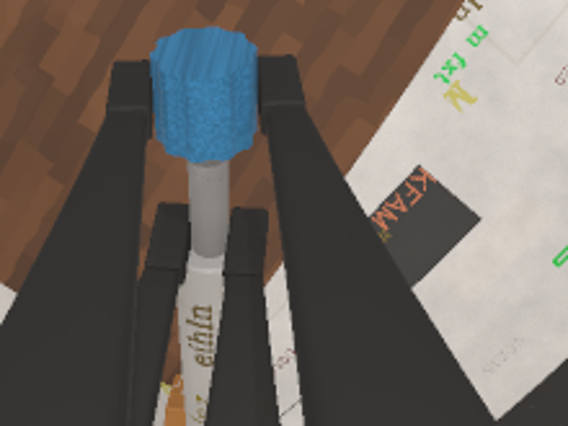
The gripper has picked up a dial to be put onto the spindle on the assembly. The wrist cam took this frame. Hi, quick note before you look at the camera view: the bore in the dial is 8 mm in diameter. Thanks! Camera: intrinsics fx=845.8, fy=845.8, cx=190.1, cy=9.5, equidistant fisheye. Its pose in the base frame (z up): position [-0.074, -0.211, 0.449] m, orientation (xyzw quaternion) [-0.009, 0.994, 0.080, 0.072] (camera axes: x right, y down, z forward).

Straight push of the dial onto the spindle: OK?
Yes. It's lined up and straight, so guide it straight on.
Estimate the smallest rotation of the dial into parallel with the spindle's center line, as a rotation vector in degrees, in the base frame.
[0, 0, 0]
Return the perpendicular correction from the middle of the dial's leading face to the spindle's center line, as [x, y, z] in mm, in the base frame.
[0.0, 0.0, 0.0]
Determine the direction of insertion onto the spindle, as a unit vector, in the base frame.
[0.00, 0.95, -0.30]
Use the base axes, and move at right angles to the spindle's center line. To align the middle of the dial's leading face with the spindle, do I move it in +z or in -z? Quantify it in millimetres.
0.0 mm
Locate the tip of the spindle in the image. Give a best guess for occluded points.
[207, 155]
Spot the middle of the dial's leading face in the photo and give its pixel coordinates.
[206, 132]
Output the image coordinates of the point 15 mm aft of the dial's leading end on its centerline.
[203, 63]
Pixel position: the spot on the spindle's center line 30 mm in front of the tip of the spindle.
[202, 13]
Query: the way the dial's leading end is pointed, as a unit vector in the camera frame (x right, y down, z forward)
[0.04, 0.89, 0.45]
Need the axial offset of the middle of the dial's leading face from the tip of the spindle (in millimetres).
5.2 mm
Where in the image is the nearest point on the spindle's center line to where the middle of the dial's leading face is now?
[206, 132]
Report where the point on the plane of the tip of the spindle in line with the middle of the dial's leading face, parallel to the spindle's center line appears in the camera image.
[207, 155]
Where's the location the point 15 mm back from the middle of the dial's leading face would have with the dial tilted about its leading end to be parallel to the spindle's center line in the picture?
[204, 63]
